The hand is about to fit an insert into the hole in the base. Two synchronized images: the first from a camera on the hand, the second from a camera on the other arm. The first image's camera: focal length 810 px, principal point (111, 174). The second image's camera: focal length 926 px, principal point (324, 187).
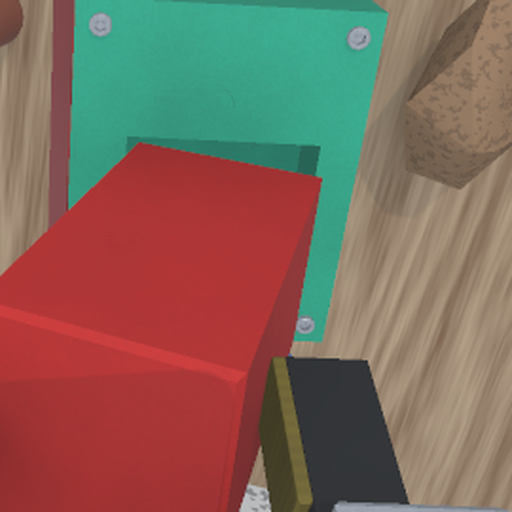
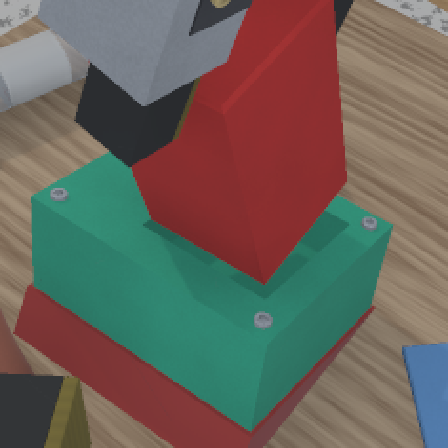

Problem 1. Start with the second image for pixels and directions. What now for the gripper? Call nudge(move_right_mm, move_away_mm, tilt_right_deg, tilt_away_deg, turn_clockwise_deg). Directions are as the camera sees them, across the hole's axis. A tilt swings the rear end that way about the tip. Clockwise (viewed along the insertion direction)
nudge(0.7, -0.5, 12, 18, 0)
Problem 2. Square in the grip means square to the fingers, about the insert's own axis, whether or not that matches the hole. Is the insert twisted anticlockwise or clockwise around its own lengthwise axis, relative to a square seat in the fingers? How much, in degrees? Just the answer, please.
0°
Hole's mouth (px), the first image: (213, 226)
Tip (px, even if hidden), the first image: (218, 240)
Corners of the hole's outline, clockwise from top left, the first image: (127, 136), (320, 145), (291, 307), (115, 300)
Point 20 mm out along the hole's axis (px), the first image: (224, 271)
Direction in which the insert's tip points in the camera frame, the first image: [0.36, -0.35, 0.86]
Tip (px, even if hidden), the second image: (250, 202)
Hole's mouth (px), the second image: (249, 224)
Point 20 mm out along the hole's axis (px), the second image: (257, 170)
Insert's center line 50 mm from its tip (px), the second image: (223, 87)
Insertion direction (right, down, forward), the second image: [-0.17, 0.78, 0.60]
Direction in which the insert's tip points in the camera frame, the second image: [0.07, 0.58, 0.81]
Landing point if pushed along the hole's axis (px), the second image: (247, 223)
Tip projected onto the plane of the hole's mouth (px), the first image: (214, 223)
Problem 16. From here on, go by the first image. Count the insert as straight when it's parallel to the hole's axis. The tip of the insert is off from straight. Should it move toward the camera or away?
toward
